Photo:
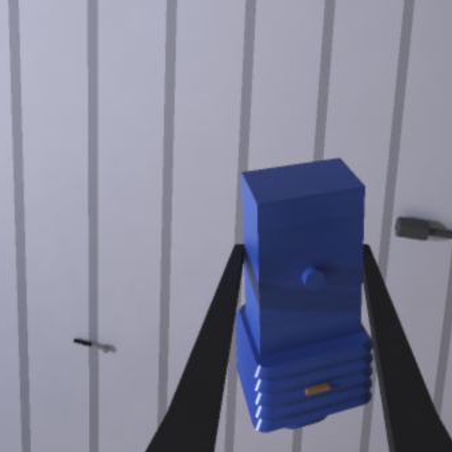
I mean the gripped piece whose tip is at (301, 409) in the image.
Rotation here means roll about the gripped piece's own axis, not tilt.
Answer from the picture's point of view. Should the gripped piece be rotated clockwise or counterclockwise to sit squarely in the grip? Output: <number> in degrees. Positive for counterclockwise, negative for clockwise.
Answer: -18
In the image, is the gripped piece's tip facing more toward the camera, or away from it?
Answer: Away
